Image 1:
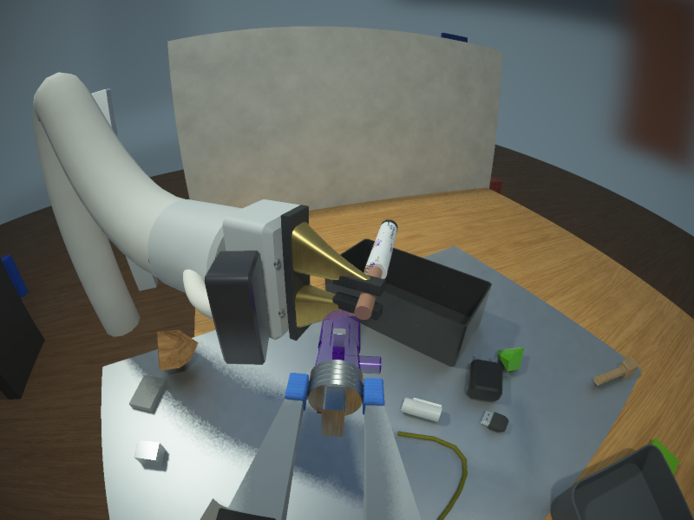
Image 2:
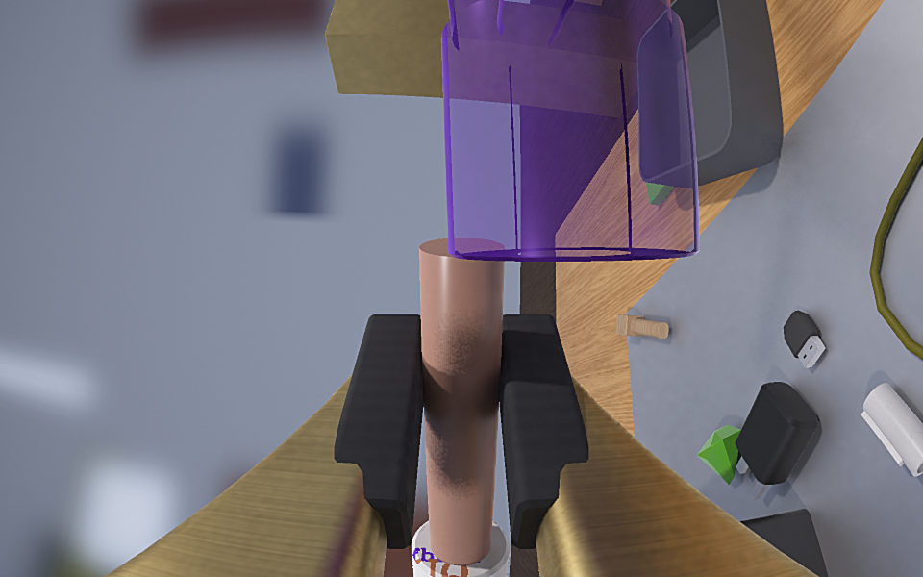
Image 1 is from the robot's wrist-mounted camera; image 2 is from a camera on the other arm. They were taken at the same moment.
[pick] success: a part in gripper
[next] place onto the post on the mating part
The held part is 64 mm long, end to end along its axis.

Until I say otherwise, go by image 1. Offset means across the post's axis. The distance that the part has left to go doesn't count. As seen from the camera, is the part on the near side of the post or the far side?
far
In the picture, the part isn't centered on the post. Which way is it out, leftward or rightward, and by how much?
Leftward, 9 mm
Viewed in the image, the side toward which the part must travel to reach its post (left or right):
Right
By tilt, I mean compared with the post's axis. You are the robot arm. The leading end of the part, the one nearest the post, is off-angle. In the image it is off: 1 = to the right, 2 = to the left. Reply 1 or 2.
2
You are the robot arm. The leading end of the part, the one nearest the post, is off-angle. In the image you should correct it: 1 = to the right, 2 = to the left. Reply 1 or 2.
1
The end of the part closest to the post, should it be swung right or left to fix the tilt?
It should be swung right.
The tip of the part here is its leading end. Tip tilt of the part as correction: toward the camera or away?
As correction, the tip should be tilted 4.6° toward the camera.
